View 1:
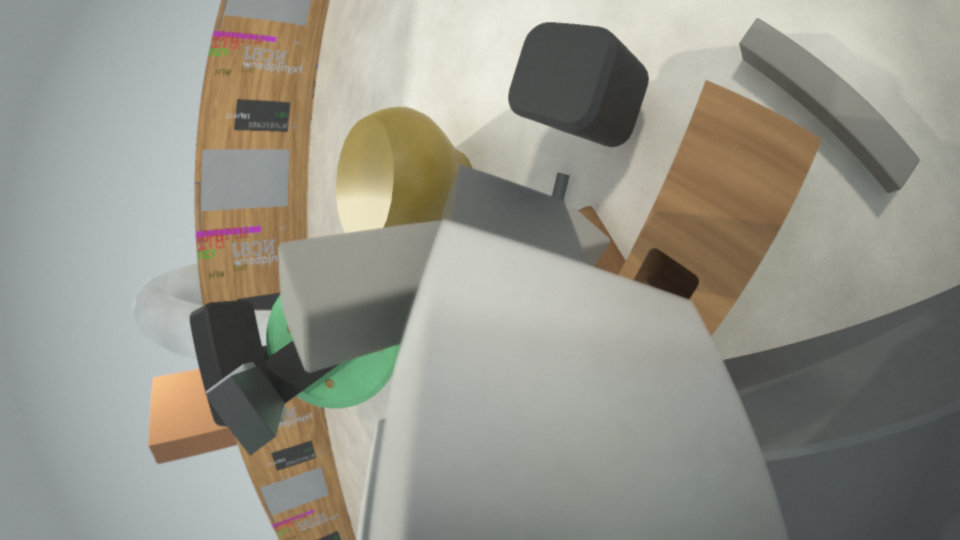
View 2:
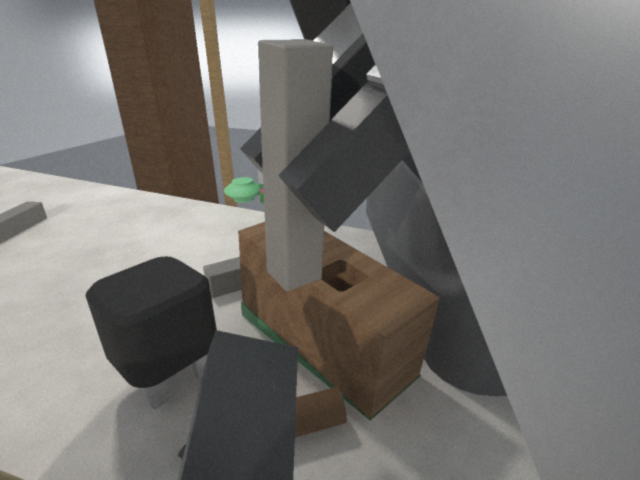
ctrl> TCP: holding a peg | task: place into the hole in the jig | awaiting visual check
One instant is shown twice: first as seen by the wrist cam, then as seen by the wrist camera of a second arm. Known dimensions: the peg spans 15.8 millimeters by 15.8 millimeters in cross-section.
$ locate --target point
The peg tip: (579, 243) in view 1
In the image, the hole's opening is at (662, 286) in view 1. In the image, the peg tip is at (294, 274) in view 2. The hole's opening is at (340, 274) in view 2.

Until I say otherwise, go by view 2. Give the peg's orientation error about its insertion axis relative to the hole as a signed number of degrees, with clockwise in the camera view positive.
8°

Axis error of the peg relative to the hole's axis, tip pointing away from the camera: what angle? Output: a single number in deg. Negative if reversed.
1

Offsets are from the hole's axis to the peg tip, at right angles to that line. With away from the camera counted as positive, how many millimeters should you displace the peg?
17.6 mm

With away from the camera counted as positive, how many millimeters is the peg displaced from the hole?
-17.6 mm

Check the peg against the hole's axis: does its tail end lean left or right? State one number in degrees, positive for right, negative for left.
-1

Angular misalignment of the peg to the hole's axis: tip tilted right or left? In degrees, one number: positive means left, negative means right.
-1
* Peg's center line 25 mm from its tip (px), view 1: (523, 256)
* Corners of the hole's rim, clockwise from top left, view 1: (652, 244), (702, 279), (670, 327), (625, 293)
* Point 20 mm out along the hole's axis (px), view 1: (636, 305)
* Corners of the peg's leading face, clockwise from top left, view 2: (267, 270), (300, 259), (321, 278), (286, 291)
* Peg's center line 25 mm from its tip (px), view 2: (294, 216)
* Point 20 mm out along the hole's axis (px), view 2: (344, 234)
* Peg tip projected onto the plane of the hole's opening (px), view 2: (293, 297)
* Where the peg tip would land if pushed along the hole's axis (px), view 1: (597, 239)

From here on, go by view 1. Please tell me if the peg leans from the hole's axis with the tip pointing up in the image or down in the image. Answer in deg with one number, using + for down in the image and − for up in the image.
1

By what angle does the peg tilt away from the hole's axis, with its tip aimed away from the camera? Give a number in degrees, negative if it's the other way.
-1
